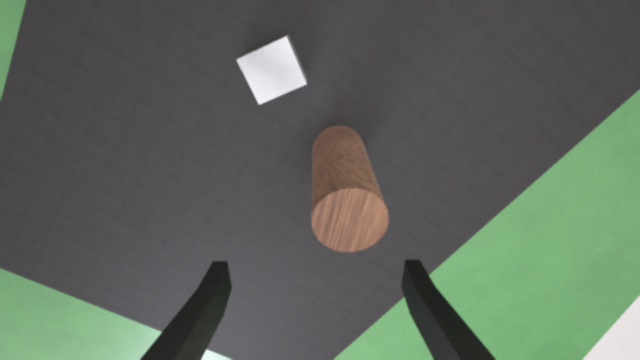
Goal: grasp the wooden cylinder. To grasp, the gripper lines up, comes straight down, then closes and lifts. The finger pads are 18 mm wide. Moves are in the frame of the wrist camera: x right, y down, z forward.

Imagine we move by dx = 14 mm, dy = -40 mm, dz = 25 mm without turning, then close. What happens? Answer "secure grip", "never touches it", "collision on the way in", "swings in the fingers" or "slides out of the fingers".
secure grip

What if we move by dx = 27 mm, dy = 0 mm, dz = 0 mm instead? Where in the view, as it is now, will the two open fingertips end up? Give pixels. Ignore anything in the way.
[285, 276] and [457, 274]

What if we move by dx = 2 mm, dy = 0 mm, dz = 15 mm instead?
[241, 267] and [399, 265]
